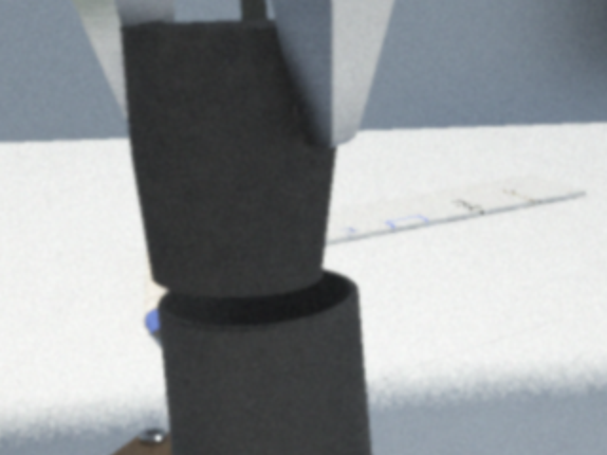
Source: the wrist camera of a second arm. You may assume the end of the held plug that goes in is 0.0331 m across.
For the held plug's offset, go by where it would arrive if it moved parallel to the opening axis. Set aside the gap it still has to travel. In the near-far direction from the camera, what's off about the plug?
It's too near the camera.
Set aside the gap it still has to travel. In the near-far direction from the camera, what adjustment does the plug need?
Move it farther from the camera.
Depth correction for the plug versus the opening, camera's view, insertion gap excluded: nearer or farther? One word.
farther
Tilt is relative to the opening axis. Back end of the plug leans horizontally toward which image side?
Right
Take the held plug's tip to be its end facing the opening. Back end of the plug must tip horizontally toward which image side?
Left
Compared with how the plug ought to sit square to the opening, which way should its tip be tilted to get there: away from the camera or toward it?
Away from the camera
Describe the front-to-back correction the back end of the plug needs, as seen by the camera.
Leaning toward the camera
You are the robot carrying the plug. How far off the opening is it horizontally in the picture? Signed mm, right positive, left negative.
-3.2 mm
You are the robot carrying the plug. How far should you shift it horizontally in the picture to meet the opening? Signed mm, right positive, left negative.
+3.2 mm
